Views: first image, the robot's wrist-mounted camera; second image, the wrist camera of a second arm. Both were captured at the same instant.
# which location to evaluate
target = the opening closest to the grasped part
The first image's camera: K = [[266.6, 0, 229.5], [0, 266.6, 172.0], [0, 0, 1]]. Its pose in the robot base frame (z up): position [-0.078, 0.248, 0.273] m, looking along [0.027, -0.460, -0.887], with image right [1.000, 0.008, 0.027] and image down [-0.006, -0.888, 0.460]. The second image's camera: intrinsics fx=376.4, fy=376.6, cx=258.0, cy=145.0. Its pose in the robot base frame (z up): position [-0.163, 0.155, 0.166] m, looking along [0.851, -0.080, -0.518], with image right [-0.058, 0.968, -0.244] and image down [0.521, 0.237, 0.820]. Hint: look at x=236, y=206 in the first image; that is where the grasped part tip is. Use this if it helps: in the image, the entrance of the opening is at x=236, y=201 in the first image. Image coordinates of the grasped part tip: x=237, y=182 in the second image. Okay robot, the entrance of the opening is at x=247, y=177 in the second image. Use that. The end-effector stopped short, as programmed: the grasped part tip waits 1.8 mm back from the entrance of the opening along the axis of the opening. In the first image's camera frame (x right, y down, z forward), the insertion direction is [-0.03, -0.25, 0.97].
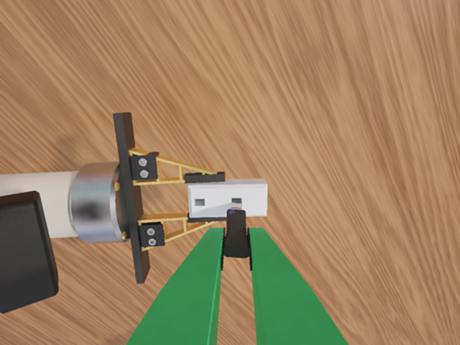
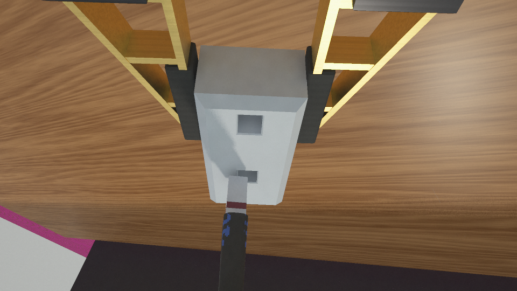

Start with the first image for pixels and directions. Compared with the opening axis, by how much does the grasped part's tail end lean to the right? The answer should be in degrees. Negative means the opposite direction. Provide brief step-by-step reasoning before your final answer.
Tip at x=236, y=206
50 mm back along its center line: x=236, y=244
If it were straight, that would be at x=241, y=243
The difference has a component of 5.0 px to the left
At about 2.0 px/mm, that's 5.0 / 2.0 = 2.5 mm
Its tail end leans asin(2.5 / 50) = 3° that way, so its tip points to the right
Final answer: -3

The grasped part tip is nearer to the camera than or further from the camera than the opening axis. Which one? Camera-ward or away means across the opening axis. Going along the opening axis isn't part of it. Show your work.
The first image: tip at x=236, y=206, opening at x=236, y=201
The second image: tip at x=237, y=182, opening at x=247, y=177
Let g be the gap along the axis, d the offset away from the first image's camera, and s the offset to the right in the first image
s ≈ -0.7 mm
In the first image it looks 3.1 mm out along the axis: 0.36 g + 0.93 d = 3.1
In the second image it looks 1.4 mm out along the axis: 0.89 g + 0.06 d + 0.45 s = 1.4
Solving: g = 1.7 mm, d = 2.7 mm
Final answer: Further

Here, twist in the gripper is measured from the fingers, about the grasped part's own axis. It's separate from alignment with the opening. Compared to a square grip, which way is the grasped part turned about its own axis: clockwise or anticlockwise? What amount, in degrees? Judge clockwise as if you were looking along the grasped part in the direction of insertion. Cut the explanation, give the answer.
Clockwise, 4°

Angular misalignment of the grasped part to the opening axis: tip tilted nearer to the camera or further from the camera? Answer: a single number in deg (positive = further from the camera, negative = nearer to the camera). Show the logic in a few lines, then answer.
Tip at x=236, y=206
50 mm back along its center line: x=236, y=244
If it were straight, that would be at x=241, y=243
The difference has a component of 0.2 px further from the camera
At about 1.8 px/mm, that's 0.2 / 1.8 = 0.1 mm
Its tail end leans asin(0.1 / 50) = 0° that way
Final answer: 0
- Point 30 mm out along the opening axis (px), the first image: x=239, y=220
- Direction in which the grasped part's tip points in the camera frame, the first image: [0.02, -0.26, 0.97]
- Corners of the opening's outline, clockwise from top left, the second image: x=237, y=170, x=257, y=171, x=256, y=183, x=237, y=182
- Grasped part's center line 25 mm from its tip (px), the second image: x=231, y=274
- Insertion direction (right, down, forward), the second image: [0.02, -0.85, 0.52]
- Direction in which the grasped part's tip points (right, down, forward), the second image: [0.02, -0.83, 0.56]
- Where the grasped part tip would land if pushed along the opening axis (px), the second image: x=237, y=176
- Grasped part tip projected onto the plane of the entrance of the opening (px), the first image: x=236, y=205
